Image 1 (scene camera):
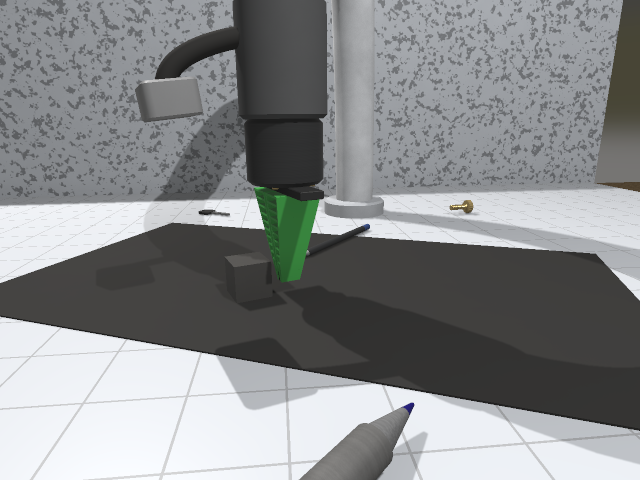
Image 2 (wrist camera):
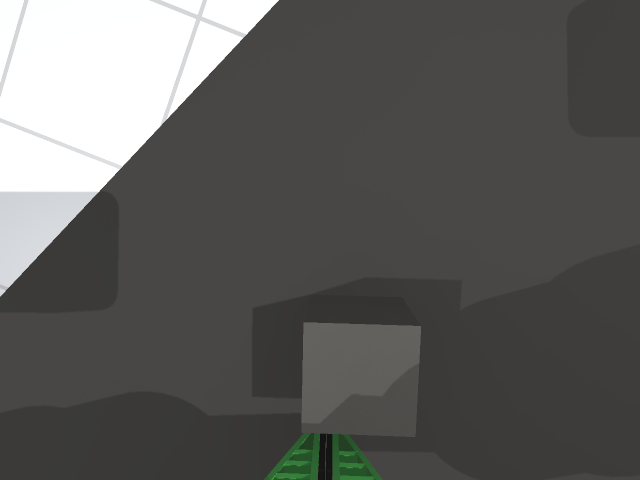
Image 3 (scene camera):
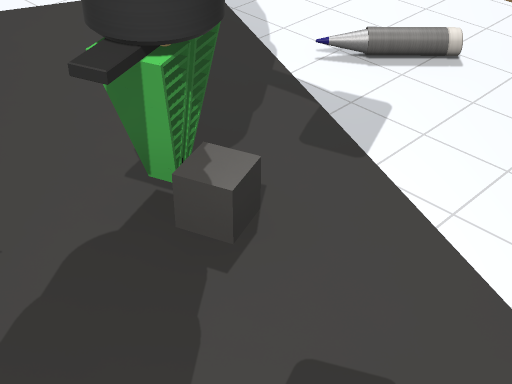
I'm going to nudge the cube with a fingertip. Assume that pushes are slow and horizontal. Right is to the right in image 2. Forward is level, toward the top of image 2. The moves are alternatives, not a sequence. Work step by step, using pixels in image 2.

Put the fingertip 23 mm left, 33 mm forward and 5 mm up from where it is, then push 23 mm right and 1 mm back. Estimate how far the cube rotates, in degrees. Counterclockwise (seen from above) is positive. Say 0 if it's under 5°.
Center of mass: [356, 358]
Path: [246, 352] to [325, 355]
Looking along the push, its line passes 1 mm left of the center of mass.
That leaves almost no lever to turn it.
Answer: 0

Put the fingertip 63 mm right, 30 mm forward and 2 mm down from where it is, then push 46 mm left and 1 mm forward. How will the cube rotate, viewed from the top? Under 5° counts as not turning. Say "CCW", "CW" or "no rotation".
Center of mass: [356, 358]
Path: [535, 356] to [382, 351]
The line of the push goes through the center of mass.
That leaves almost no lever to turn it.
Answer: no rotation

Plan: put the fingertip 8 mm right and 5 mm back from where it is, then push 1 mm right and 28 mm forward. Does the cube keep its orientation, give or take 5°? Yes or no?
Center of mass: [356, 358]
Path: [352, 464] to [355, 378]
The line of the push goes through the center of mass.
That leaves almost no lever to turn it.
Answer: Yes

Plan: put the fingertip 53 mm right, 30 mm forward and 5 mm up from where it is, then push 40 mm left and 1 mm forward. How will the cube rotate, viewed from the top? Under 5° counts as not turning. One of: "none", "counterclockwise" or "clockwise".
Center of mass: [356, 358]
Path: [511, 363] to [369, 358]
The line of the push goes through the center of mass.
That leaves almost no lever to turn it.
Answer: none

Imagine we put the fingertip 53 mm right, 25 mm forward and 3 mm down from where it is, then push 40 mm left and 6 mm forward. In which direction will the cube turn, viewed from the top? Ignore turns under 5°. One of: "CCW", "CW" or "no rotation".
Center of mass: [356, 358]
Path: [499, 368] to [366, 349]
The line of the push goes through the center of mass.
That leaves almost no lever to turn it.
Answer: no rotation

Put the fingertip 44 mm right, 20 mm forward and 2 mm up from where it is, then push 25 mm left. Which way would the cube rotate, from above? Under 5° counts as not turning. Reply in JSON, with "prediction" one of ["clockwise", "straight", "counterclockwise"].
Center of mass: [356, 358]
Path: [473, 393] to [390, 393]
Looking along the push, its line passes 12 mm left of the center of mass.
Pushing on the left turns it clockwise.
Answer: {"prediction": "clockwise"}
